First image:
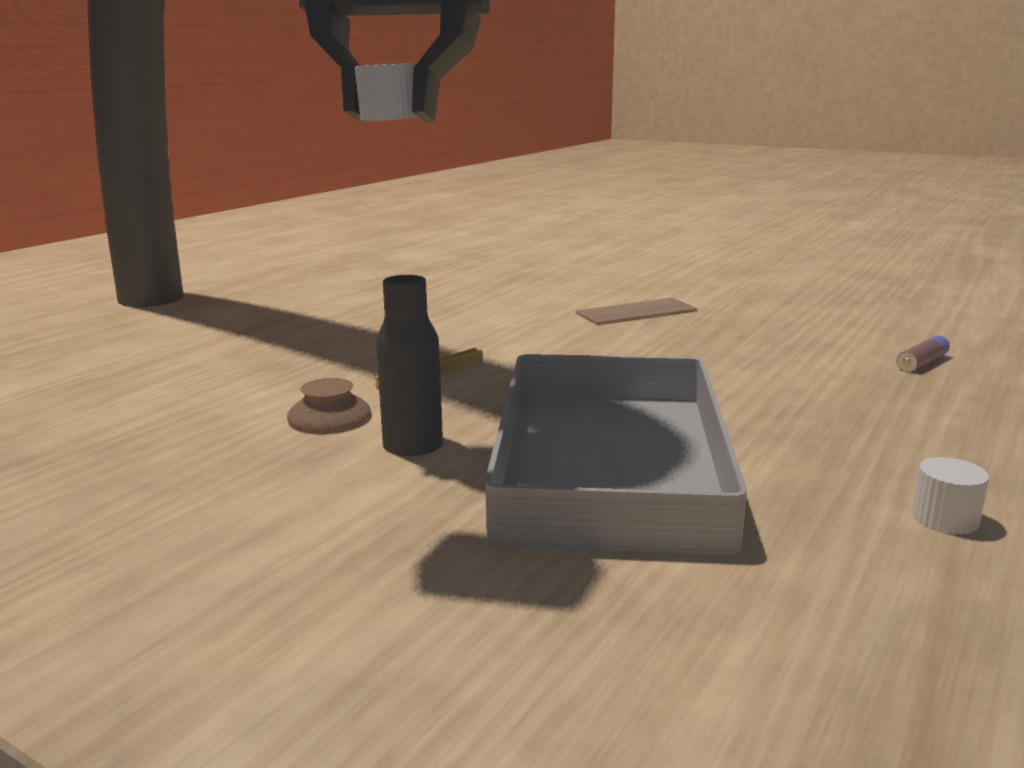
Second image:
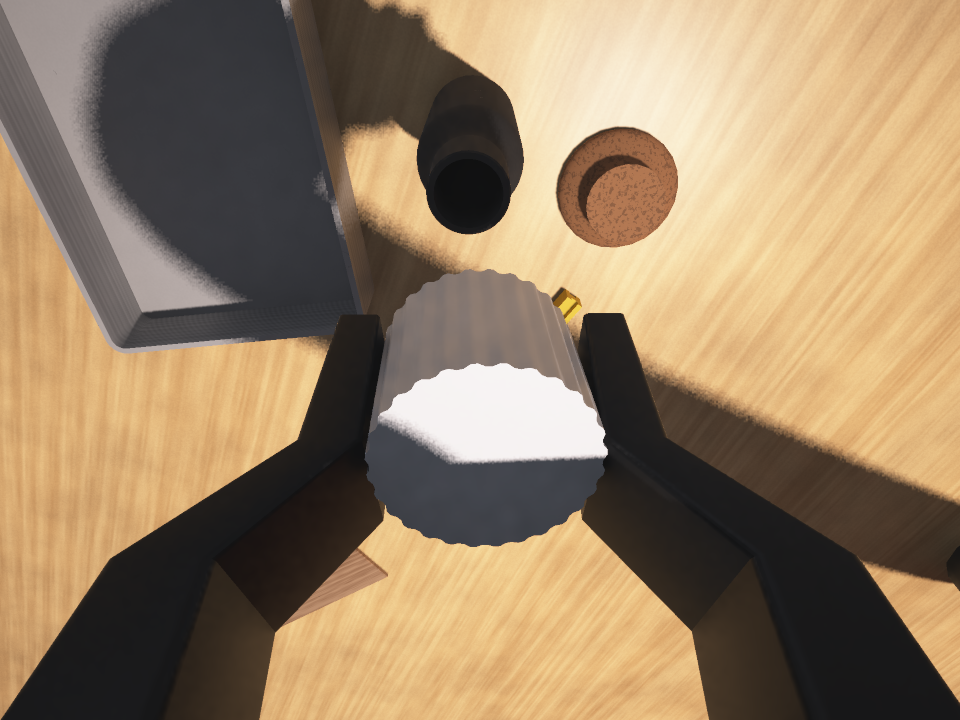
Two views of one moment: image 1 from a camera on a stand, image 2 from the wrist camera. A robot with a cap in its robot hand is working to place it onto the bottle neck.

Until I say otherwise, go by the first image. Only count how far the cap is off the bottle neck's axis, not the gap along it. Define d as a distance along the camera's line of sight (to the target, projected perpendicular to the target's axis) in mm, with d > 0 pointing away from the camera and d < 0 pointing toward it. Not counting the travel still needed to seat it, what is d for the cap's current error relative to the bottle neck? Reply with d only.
1
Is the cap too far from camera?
Yes
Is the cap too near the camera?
No
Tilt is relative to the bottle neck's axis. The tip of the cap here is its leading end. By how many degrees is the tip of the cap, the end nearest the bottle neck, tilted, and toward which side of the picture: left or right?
2° to the right
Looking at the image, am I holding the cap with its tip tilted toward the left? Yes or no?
No
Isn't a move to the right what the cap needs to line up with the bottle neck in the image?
Yes
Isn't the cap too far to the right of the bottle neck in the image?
No
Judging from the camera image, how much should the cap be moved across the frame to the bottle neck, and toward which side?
3 mm toward the right
